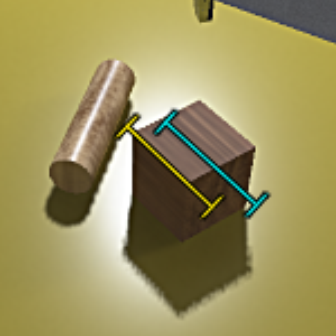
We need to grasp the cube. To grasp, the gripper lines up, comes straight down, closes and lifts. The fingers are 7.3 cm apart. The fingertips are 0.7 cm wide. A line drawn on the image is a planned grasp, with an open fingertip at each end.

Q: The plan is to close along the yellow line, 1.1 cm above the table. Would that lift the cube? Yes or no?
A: No
